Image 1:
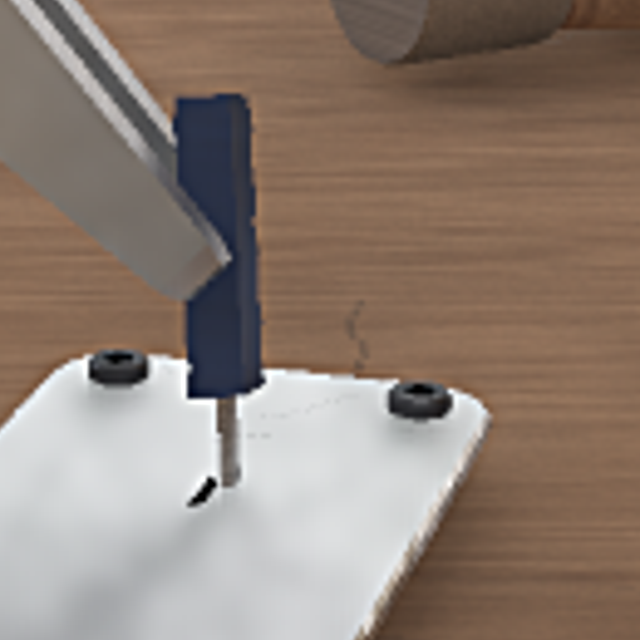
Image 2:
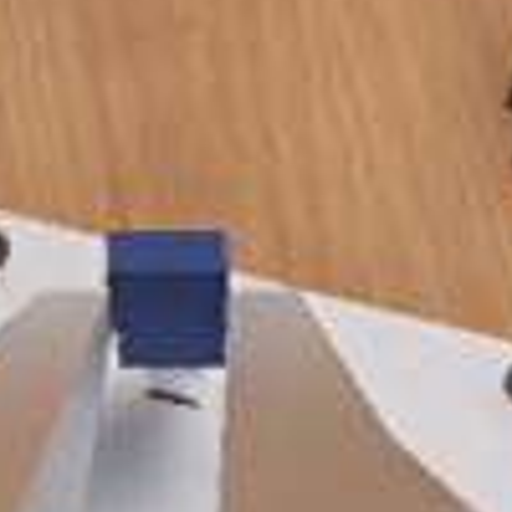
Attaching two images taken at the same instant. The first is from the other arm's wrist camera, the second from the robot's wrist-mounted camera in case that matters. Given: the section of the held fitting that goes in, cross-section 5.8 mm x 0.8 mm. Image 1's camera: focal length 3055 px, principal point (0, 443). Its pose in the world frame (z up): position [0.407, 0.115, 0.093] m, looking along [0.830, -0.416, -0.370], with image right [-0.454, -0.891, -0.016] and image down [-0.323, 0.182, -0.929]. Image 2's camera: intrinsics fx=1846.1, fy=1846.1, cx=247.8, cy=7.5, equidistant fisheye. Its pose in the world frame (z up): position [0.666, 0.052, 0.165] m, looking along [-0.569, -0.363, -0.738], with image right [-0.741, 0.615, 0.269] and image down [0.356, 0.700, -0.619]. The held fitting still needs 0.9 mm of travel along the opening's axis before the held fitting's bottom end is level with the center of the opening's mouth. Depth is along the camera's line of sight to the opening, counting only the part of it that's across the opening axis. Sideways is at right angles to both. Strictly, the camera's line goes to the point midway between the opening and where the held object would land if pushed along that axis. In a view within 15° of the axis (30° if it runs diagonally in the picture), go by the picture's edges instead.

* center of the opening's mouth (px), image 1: (204, 492)
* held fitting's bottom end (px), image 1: (231, 483)
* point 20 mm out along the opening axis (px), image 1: (207, 230)
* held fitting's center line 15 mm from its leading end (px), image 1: (221, 277)
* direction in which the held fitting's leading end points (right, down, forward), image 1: [0.06, 0.99, 0.09]
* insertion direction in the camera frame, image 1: [0.02, 0.93, 0.37]
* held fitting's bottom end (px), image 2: (176, 376)
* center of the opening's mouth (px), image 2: (172, 398)
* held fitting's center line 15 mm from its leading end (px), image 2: (170, 313)
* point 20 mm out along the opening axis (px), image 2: (224, 298)
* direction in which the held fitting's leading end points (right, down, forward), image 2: [0.00, 0.56, 0.83]
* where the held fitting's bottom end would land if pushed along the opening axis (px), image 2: (174, 380)
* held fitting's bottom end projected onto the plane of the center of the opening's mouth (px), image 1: (231, 495)

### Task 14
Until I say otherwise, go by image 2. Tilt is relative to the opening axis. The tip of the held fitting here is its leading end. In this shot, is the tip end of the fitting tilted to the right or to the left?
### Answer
It's tilted to the right.

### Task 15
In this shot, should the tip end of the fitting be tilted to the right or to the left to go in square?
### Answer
It should be tilted to the left.

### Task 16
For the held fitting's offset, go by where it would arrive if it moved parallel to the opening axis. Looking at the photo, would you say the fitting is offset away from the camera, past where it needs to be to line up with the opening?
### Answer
Yes

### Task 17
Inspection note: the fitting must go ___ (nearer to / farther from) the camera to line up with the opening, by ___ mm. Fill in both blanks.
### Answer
Nearer to, 1.9 mm

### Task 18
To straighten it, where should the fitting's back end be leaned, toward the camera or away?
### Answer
It should be leaned away from the camera.

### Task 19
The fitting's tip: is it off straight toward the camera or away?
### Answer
Away, by 12°.

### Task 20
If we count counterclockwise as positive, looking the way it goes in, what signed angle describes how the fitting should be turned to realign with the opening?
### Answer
-8°
